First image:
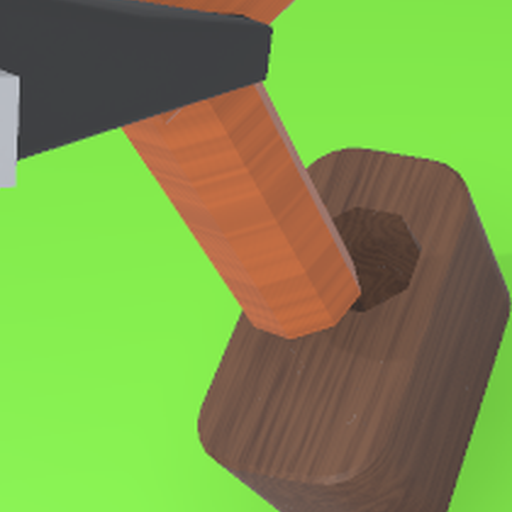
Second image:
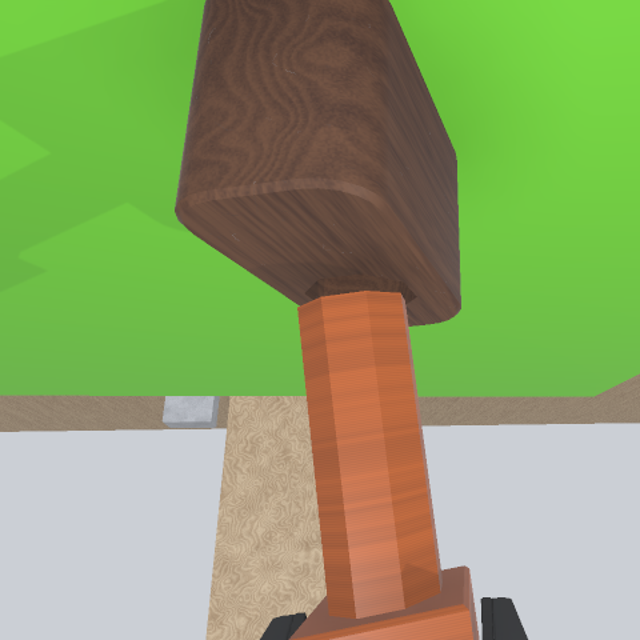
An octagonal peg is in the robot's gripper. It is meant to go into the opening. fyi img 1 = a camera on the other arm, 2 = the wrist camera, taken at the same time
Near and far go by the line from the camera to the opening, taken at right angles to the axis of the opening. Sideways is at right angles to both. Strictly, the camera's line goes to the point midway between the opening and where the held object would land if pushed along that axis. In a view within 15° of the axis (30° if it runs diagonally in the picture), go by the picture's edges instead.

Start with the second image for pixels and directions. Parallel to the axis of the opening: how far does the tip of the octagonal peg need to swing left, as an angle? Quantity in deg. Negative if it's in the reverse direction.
-8

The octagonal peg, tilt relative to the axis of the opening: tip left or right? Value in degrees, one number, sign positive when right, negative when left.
-8

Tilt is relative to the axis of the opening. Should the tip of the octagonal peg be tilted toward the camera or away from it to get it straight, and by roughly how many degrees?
Away from the camera, 8°

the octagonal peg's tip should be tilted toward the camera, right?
no

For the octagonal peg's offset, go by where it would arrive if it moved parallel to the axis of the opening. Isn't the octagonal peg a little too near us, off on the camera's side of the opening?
Yes

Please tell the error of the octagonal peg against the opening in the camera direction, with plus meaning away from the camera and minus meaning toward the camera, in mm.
-15 mm
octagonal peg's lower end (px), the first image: [304, 294]
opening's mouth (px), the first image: [359, 258]
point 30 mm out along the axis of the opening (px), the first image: [307, 173]
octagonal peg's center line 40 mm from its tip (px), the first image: [215, 140]
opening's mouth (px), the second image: [362, 295]
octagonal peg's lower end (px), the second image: [353, 304]
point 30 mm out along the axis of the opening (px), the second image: [358, 418]
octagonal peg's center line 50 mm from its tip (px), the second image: [381, 542]
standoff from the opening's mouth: 8 mm
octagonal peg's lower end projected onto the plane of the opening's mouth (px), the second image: [354, 271]
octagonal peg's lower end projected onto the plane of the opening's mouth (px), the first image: [318, 312]
